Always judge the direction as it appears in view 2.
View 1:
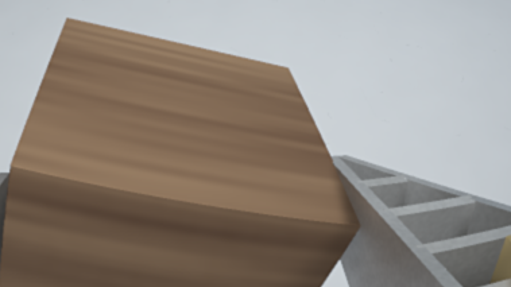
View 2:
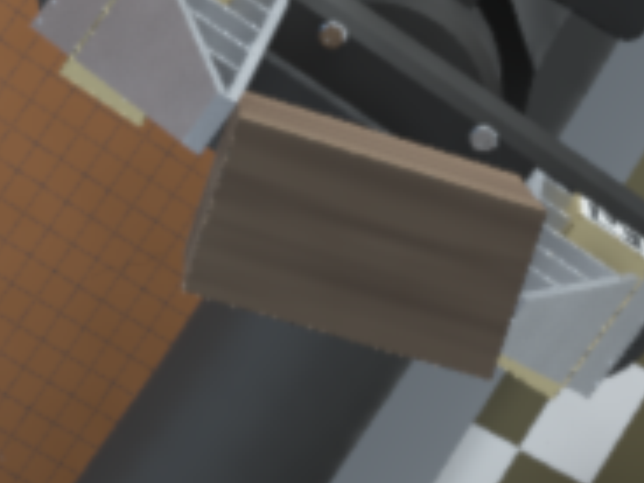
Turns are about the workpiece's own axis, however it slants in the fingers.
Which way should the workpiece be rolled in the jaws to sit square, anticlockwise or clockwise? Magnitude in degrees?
Clockwise, 17°
